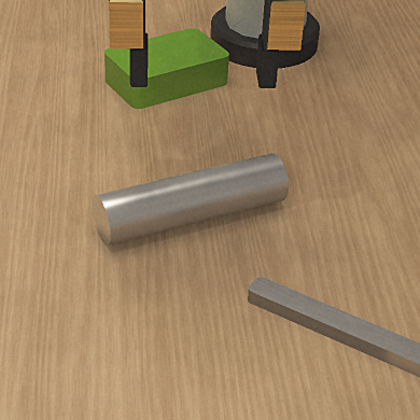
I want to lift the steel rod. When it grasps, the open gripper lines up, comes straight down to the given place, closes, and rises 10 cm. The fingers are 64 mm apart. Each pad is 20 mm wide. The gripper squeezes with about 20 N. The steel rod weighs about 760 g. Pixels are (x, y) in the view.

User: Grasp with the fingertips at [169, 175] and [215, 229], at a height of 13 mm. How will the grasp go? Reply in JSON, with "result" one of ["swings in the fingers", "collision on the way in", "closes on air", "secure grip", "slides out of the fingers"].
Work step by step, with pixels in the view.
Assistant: Way in: clear.
The fingers overlap it by 19 mm from their tips.
Width at the pads: 32 mm
Once gripped, the pads press on it head-on.
Weight: about 760 g
Center of mass: [191, 197], 1 mm horizontally from the middle of where it's gripped
The pads can hold that.
Answer: {"result": "secure grip"}
